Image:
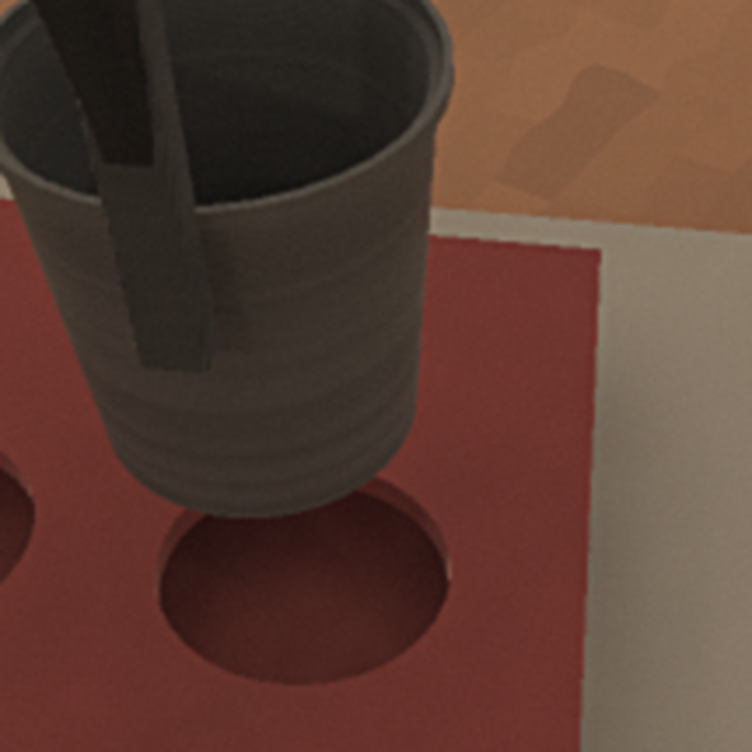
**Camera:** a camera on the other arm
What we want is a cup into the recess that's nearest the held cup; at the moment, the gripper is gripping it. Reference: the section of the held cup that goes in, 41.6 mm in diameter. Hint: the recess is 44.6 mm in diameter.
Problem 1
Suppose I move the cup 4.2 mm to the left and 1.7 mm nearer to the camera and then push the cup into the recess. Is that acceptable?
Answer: Not yet. That move goes the wrong way. Tilt the cup's tail end 3 degrees to the right, pivoting on its leading end. Move the cup 4.2 mm to the right and 1.7 mm nearer to the camera. Then guide it straight in.

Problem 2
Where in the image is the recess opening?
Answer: (303, 567)

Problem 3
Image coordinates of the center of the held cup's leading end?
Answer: (261, 401)

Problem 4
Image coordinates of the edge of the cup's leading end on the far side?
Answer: (255, 299)

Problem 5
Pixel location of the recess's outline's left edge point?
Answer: (154, 576)

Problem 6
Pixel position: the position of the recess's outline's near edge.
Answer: (312, 684)

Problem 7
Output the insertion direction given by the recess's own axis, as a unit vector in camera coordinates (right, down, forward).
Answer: [-0.03, 0.62, 0.78]

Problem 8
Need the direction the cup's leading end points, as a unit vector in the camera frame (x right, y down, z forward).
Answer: [0.02, 0.59, 0.81]

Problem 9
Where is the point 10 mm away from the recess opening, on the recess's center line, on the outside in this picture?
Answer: (300, 521)

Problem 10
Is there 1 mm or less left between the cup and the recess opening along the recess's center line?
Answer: No

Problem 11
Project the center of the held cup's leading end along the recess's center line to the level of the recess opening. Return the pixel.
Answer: (275, 560)

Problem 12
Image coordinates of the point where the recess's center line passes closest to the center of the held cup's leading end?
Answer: (294, 408)

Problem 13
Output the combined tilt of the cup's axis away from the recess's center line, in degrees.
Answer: 3
